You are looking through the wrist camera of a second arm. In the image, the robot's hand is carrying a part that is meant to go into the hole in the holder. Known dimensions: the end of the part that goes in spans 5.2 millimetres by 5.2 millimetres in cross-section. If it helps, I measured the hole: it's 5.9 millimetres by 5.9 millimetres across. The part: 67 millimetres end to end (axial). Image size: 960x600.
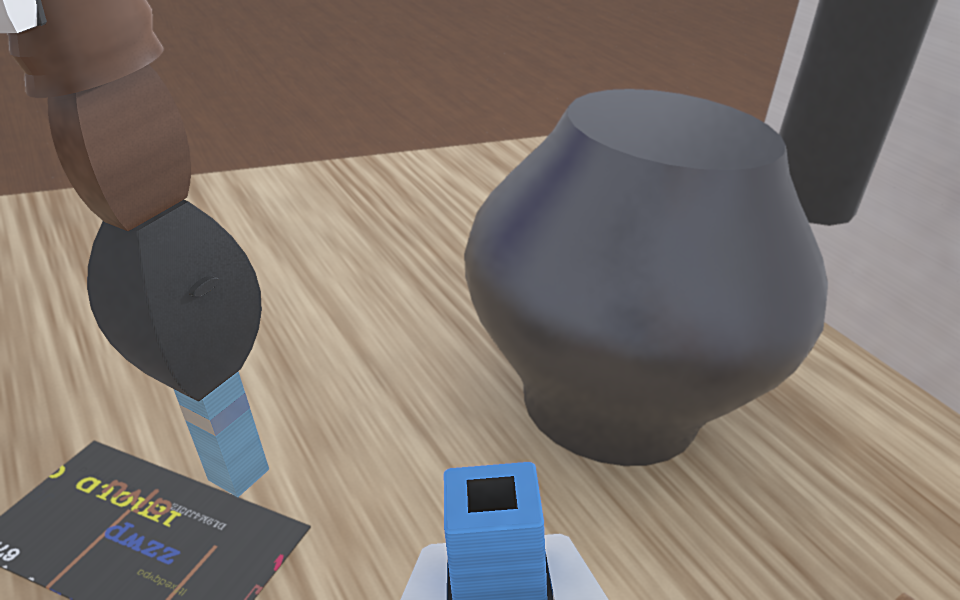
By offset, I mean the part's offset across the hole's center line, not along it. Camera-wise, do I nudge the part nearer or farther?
nearer

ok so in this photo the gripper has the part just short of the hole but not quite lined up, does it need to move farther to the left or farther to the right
farther to the right

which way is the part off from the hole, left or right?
left

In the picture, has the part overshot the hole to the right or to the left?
It has overshot to the left.

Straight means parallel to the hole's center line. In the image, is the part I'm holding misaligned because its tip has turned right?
Yes

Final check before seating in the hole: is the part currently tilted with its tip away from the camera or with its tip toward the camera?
It is tilted with its tip 7° away from the camera.

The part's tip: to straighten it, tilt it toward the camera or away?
Toward, by 7°.

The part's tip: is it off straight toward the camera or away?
Away, by 7°.
